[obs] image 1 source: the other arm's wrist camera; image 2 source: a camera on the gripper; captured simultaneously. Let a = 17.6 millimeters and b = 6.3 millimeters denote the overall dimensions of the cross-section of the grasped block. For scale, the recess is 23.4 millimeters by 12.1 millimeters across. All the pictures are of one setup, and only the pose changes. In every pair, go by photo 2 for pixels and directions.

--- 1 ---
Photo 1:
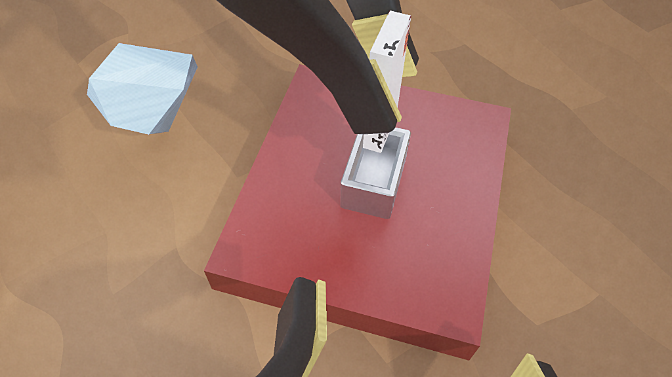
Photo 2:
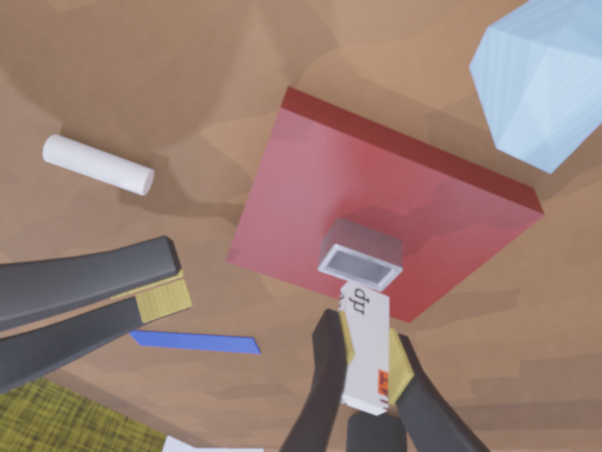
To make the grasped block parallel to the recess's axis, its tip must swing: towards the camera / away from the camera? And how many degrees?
1 deg towards

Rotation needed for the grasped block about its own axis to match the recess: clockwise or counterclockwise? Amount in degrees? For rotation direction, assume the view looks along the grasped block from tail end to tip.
4 deg counterclockwise

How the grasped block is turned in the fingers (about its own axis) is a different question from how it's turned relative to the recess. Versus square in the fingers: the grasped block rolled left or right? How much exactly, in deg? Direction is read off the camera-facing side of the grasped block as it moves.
2 deg right

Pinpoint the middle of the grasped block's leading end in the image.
(365, 292)

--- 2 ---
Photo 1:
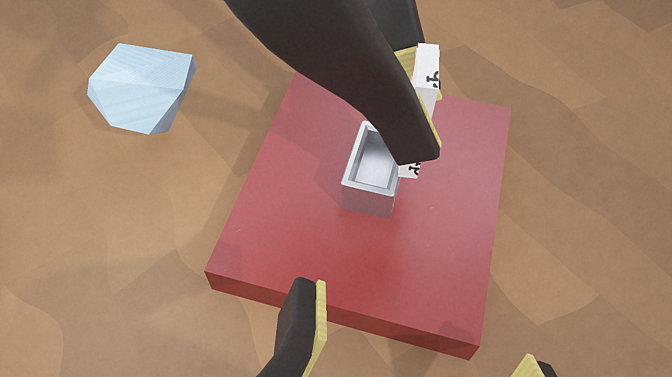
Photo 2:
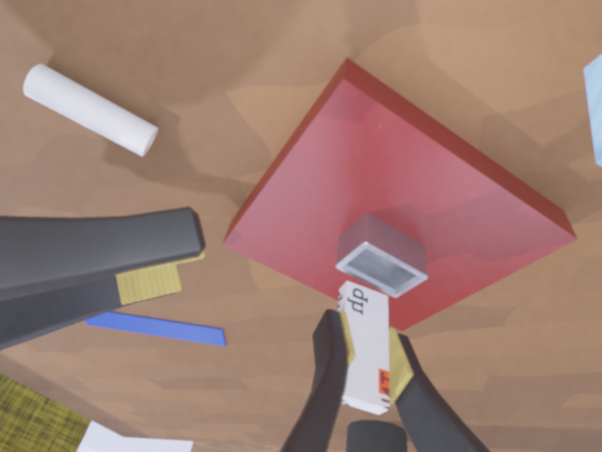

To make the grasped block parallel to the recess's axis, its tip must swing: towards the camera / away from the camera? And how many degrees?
0 deg

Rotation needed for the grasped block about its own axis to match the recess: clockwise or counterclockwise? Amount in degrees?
9 deg clockwise

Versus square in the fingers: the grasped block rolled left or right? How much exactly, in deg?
0 deg

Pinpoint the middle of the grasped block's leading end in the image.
(363, 292)
